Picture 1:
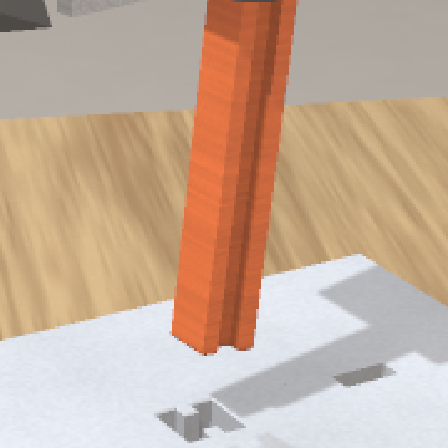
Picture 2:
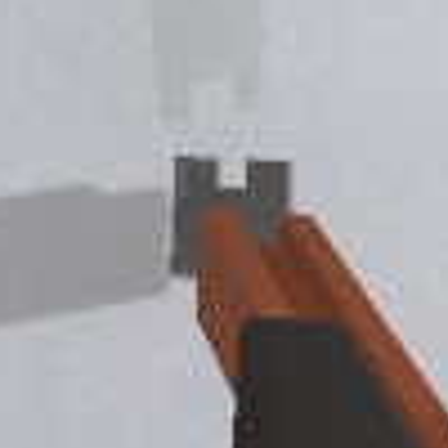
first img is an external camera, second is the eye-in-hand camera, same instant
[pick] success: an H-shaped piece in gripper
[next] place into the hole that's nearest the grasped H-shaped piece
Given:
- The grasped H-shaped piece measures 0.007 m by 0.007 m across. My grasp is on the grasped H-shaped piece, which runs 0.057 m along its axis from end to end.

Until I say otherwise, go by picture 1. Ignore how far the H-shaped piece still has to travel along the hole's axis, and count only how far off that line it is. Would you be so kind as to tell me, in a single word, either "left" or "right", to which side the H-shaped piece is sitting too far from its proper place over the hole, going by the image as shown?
right
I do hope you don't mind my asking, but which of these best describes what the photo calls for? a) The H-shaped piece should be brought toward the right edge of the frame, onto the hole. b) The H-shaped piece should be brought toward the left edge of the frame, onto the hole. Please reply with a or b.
b
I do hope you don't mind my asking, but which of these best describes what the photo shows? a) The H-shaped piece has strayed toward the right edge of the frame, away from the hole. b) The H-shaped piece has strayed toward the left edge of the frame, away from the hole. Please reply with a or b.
a
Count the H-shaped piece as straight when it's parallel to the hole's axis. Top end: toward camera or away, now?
away
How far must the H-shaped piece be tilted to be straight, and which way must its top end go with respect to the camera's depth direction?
7 degrees, top end toward the camera
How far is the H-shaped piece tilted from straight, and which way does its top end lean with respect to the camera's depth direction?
7 degrees, top end away from the camera
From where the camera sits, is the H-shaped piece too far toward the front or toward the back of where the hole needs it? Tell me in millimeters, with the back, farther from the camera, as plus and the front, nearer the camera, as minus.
+1 mm
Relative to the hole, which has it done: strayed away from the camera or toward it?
away
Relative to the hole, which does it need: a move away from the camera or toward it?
toward
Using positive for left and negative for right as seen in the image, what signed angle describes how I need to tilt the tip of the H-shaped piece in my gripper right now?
-5°
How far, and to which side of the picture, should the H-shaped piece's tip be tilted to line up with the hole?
5° to the right
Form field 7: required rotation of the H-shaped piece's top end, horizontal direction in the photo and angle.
Left, 5°
